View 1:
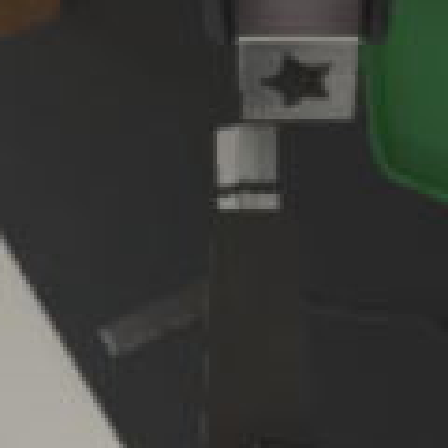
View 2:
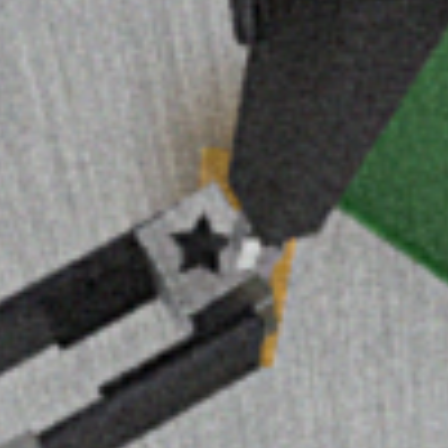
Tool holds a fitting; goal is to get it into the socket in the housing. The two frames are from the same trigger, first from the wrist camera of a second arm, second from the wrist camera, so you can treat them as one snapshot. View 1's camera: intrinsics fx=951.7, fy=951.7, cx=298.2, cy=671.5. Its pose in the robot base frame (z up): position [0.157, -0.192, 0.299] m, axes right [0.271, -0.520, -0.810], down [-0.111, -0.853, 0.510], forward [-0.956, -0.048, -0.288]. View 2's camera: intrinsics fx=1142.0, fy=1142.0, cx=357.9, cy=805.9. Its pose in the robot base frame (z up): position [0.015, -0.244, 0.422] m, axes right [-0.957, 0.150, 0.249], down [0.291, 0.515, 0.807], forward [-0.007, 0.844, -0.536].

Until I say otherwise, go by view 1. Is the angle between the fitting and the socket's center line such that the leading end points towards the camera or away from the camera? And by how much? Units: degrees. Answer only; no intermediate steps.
towards, 24°
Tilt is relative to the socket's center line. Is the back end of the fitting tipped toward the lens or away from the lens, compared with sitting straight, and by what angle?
Away from the lens, 24°
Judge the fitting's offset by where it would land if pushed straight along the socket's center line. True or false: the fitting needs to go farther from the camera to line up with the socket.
False
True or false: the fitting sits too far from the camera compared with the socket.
True
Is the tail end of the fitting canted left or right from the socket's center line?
right
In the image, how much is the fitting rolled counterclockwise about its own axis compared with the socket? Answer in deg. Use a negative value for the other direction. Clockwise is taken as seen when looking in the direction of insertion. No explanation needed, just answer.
-6
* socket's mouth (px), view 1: [298, 82]
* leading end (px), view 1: [248, 130]
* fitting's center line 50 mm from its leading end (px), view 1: [257, 416]
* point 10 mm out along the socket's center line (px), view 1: [298, 135]
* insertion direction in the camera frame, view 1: [0.00, -0.99, 0.12]
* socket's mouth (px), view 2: [201, 246]
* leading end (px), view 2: [254, 257]
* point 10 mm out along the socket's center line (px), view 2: [194, 221]
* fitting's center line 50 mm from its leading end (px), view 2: [333, 44]
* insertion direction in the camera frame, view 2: [-0.01, 0.00, 1.00]
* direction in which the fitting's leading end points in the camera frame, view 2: [-0.34, 0.24, 0.91]
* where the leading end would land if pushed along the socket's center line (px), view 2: [255, 266]
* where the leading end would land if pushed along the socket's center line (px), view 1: [248, 110]
